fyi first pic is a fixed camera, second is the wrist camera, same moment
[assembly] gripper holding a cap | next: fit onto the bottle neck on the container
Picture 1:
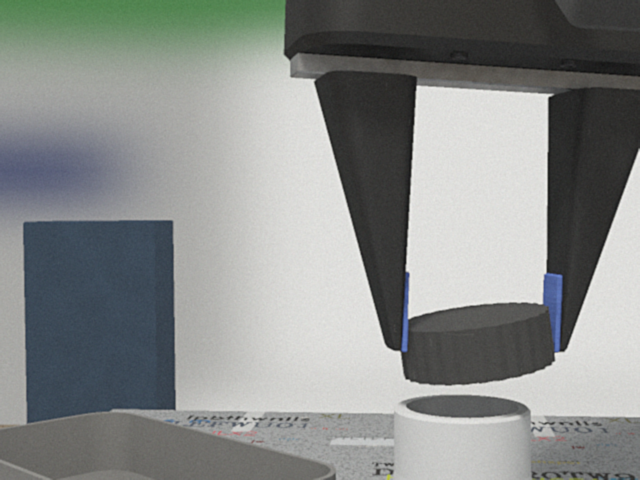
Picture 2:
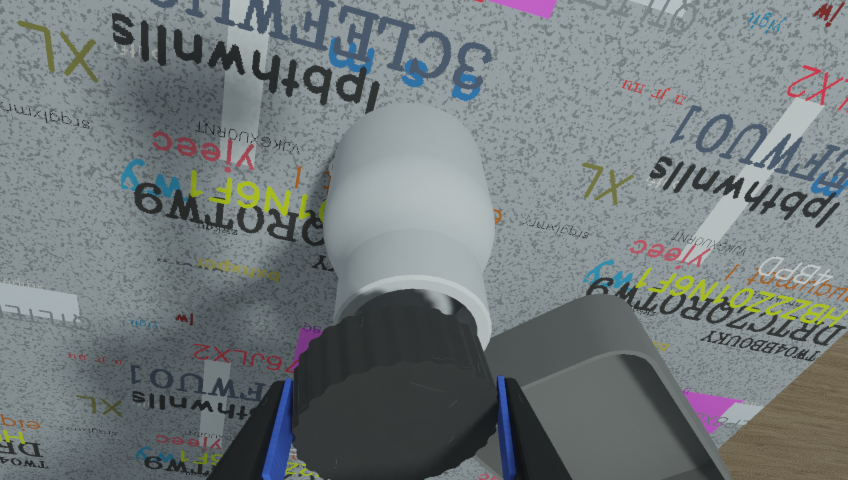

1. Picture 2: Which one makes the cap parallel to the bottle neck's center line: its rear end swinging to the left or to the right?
Left
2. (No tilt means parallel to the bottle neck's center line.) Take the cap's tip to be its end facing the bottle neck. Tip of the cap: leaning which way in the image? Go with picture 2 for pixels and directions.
Left
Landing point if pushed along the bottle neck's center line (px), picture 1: (478, 405)
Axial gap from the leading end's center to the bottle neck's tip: 12.4 mm
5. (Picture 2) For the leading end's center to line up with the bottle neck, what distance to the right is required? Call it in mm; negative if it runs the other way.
5.7
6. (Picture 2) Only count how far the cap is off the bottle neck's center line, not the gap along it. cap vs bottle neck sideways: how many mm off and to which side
5.7 mm, left
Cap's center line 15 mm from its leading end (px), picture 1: (472, 320)
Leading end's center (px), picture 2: (390, 374)
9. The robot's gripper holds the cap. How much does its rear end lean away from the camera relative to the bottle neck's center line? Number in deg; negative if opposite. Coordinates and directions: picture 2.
-1
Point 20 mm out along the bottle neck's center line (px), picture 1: (461, 343)
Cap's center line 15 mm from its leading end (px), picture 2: (399, 426)
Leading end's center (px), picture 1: (478, 366)
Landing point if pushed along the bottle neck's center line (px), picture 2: (391, 337)
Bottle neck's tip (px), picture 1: (461, 406)
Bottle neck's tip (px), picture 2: (412, 336)
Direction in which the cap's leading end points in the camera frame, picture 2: [-0.18, -0.60, 0.78]
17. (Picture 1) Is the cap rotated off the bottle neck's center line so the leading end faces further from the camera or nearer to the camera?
Further
